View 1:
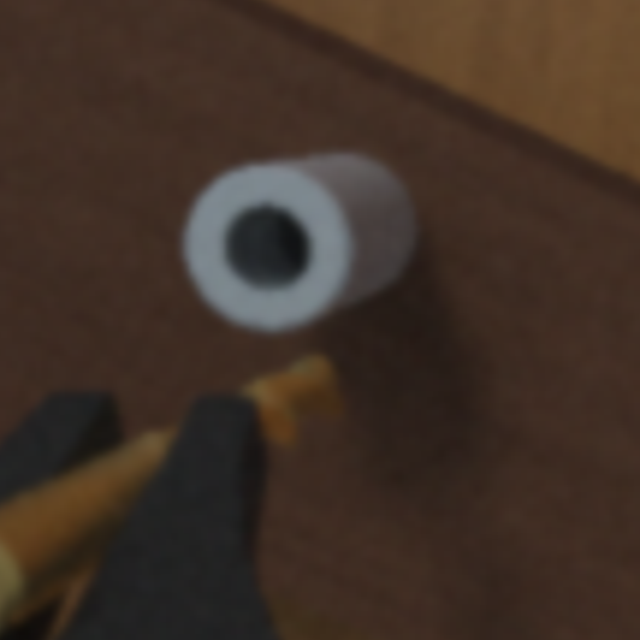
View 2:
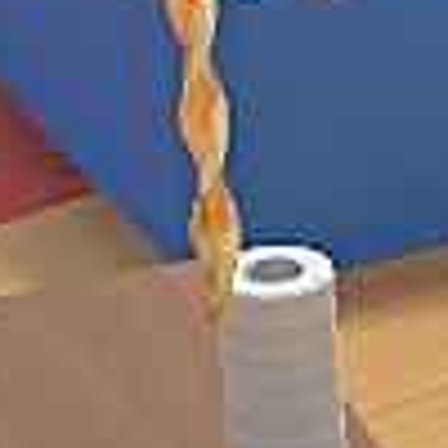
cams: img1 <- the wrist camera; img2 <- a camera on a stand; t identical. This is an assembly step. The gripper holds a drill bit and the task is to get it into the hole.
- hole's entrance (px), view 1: (267, 249)
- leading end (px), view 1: (323, 387)
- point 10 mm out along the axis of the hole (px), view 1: (226, 261)
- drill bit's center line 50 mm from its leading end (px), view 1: (34, 547)
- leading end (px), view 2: (223, 311)
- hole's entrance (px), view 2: (273, 269)
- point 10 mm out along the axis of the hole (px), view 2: (265, 168)
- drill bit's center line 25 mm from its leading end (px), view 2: (196, 50)
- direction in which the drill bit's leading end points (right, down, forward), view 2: [0.13, 0.91, 0.39]
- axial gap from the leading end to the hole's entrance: 0 mm
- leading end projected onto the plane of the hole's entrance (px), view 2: (223, 313)
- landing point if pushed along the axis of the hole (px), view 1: (323, 386)

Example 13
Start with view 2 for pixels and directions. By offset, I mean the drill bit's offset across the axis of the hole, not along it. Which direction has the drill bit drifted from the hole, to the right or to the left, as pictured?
It has drifted to the left.

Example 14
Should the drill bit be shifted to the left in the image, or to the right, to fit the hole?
It should be shifted to the right.

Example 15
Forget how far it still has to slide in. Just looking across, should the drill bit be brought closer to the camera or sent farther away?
farther away

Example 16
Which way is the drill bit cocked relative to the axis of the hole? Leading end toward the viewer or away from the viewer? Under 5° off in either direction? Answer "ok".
ok
